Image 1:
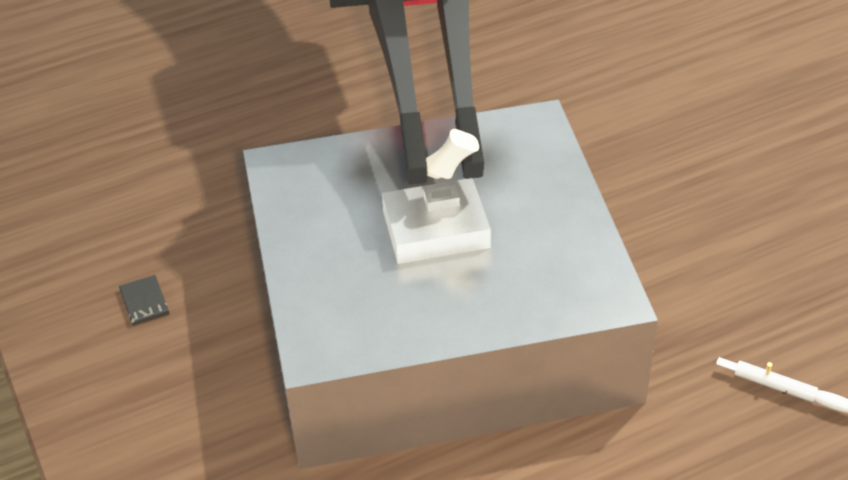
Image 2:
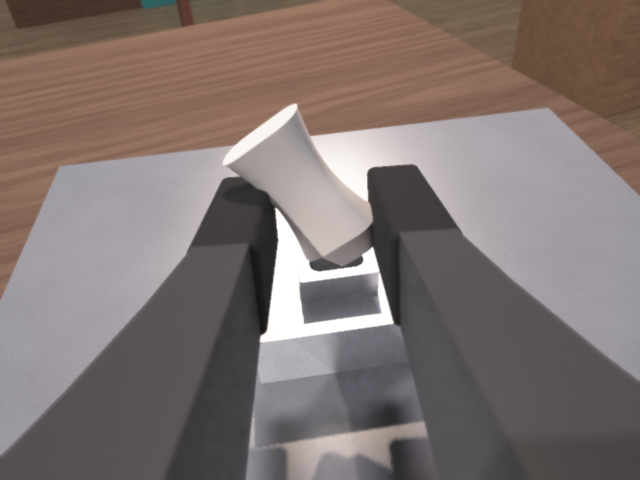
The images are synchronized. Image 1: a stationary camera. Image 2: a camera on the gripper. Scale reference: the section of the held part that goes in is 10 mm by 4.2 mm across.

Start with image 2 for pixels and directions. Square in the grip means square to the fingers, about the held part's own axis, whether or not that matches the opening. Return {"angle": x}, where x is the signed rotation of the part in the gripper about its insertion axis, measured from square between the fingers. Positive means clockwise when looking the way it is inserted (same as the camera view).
{"angle": 3}
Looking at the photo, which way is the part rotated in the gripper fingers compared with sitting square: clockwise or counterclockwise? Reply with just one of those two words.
clockwise
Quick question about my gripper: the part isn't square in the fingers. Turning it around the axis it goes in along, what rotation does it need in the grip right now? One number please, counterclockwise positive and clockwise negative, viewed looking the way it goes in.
3°
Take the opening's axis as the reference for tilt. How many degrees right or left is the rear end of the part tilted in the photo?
33° left.
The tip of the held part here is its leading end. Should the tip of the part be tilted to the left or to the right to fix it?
The tip should be tilted to the left.
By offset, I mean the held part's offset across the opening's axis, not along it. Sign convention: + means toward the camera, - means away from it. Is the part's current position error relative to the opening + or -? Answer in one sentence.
The error is +.
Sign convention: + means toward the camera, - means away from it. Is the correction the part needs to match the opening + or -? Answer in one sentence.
The correction is -.
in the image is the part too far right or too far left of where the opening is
too far right
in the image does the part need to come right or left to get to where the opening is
left
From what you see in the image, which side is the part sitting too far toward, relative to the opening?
The right
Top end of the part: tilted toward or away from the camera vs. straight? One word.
away
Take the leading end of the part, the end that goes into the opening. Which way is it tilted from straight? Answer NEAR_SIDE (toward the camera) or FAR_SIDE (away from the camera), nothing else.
NEAR_SIDE
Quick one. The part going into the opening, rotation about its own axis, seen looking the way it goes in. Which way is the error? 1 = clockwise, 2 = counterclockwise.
1
